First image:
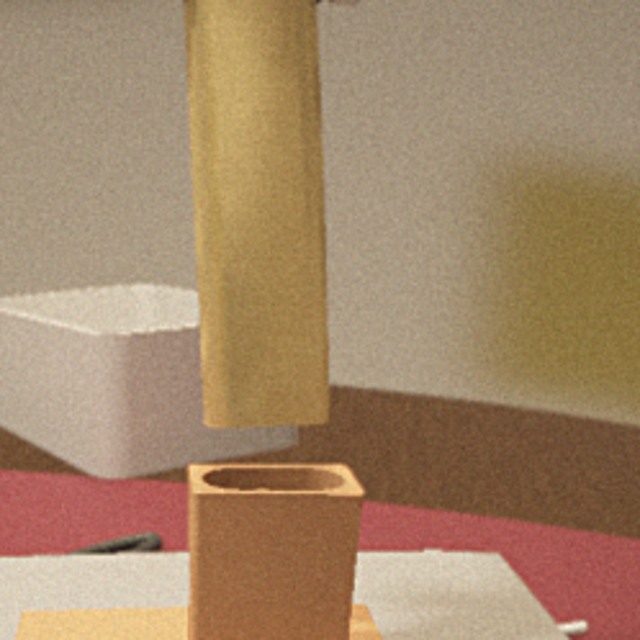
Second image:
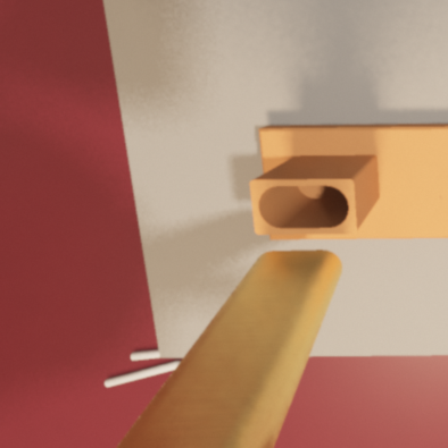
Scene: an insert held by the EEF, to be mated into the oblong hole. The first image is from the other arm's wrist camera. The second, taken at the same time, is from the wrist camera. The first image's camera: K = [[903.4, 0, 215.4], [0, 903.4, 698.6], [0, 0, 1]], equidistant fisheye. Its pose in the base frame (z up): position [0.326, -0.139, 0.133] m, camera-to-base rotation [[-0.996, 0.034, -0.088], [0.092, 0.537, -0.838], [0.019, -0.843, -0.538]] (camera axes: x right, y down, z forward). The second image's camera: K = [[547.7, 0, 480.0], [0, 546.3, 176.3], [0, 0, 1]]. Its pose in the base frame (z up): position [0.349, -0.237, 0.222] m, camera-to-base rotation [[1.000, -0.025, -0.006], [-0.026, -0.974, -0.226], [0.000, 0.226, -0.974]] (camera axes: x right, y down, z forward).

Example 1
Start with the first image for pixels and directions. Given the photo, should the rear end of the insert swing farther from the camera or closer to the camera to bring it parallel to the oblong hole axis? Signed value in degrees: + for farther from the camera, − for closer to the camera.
-4
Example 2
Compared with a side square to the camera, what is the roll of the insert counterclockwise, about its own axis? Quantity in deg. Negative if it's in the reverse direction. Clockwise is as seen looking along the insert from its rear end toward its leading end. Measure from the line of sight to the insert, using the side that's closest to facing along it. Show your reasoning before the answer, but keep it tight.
Across its leading end, its midline runs from (205, 424) to (328, 418)
Square to the camera, that would run from (205, 422) to (329, 419)
So it's rolled about 7° counterclockwise
=> 7
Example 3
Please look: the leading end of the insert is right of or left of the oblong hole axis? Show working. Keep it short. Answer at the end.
Leading end at (267, 420), oblong hole at (273, 478)
Gap along the axis ≈ 5.8 mm
Pushed straight in, it lands at (266, 452)
Its miss has a component of 9.0 px left
Scale that way ≈ 5.98 px/mm
Offset = 9.0 / 5.98 = 1.5 mm
=> Left
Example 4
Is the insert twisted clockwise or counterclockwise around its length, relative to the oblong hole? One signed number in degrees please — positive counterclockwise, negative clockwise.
-1
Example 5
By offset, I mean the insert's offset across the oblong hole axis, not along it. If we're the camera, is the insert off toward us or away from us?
away from us
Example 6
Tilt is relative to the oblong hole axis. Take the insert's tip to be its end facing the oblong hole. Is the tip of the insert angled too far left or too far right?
Too far right
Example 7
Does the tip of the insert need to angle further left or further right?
Further left
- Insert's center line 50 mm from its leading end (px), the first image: (256, 132)
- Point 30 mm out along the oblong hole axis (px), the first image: (281, 293)
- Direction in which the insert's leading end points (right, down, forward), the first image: [0.05, 0.88, 0.48]
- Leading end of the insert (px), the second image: (299, 267)
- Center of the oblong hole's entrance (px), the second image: (303, 207)
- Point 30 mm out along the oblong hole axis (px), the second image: (257, 248)
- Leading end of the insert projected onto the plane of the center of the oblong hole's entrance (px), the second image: (306, 259)
